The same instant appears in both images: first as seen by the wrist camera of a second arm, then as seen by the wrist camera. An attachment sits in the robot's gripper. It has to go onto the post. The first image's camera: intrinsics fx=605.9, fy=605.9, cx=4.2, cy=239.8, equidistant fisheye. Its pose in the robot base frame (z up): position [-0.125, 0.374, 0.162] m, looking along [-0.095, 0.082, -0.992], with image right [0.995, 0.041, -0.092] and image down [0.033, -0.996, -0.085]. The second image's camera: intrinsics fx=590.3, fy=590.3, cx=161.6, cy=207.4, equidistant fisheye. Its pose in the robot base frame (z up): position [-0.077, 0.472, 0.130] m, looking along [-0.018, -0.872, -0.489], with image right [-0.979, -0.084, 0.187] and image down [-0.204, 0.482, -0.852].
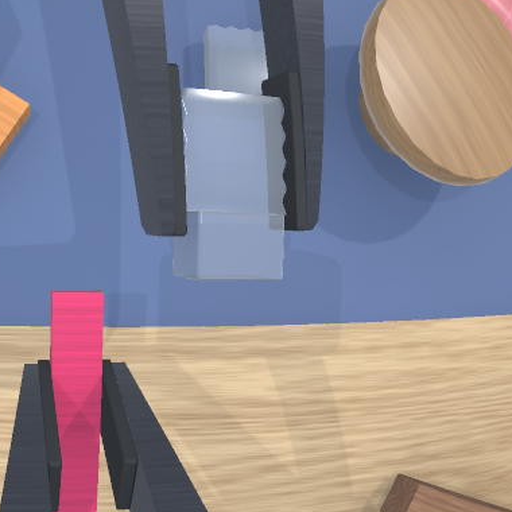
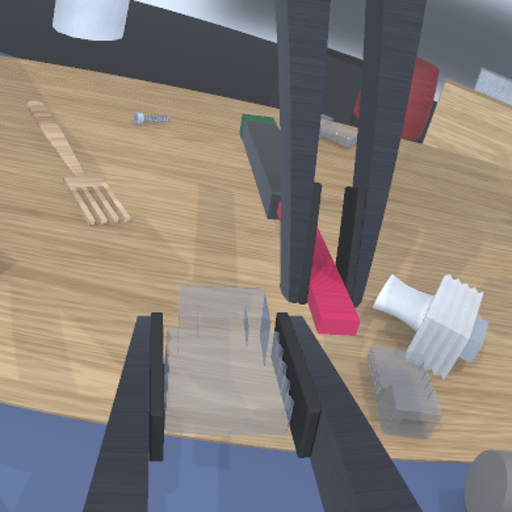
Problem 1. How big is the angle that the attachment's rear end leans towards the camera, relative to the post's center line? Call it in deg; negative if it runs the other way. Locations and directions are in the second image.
1
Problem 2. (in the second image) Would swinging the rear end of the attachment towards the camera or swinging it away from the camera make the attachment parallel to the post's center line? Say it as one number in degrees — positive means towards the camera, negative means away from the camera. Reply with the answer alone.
-1
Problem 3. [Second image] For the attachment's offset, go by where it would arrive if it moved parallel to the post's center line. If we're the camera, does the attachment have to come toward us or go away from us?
away from us
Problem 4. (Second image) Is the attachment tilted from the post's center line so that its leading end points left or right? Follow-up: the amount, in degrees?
Right, 1°
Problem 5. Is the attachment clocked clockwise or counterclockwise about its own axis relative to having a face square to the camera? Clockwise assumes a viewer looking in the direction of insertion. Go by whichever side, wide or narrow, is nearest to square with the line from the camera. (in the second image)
Clockwise
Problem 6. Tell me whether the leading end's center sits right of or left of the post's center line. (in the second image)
Left
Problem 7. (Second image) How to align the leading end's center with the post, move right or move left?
Right
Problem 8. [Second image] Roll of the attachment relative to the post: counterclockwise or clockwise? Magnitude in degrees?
Counterclockwise, 5°
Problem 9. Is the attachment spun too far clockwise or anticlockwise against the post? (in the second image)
anticlockwise
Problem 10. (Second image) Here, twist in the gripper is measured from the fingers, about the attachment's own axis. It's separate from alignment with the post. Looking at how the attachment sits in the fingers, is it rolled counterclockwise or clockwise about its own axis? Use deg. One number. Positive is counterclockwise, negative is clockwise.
0
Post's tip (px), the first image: (76, 291)
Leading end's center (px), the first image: (227, 277)
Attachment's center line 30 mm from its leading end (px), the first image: (228, 110)
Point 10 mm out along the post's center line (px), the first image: (77, 234)
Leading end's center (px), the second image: (220, 311)
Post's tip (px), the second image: (339, 327)
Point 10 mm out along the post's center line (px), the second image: (349, 355)
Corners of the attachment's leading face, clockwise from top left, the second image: (180, 284), (265, 287), (259, 336), (178, 333)
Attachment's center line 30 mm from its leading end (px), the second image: (226, 410)
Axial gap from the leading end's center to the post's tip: 2.4 mm
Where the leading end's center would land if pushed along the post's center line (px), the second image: (220, 305)
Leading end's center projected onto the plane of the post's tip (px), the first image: (226, 291)
